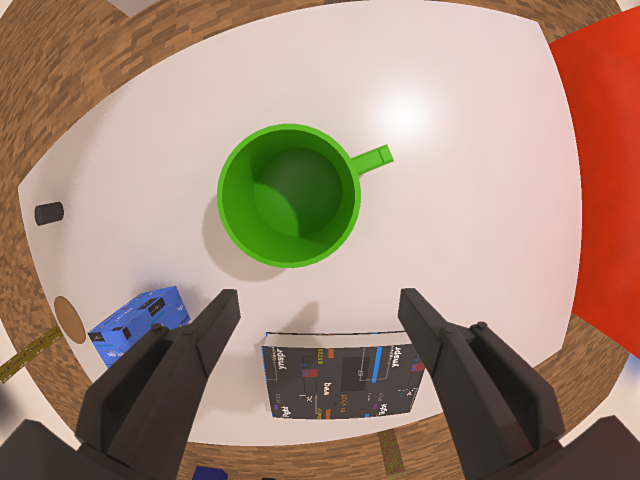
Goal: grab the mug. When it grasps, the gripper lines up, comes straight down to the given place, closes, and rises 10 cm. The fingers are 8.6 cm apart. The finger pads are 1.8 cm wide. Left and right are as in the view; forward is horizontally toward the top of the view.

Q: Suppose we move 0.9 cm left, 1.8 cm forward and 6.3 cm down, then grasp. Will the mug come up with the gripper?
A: No.

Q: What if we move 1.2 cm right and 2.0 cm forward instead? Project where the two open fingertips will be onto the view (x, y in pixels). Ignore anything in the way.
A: (257, 269) and (424, 267)

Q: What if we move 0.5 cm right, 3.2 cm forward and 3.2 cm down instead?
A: (257, 232) and (396, 232)

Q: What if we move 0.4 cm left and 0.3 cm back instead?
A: (232, 308) and (391, 307)

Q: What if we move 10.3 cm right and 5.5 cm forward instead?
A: (439, 201) and (544, 209)

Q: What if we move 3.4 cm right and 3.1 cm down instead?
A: (304, 283) and (432, 279)

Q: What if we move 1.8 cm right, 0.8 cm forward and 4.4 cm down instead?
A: (282, 264) and (406, 262)

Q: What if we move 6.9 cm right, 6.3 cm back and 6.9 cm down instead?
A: (348, 331) and (437, 324)
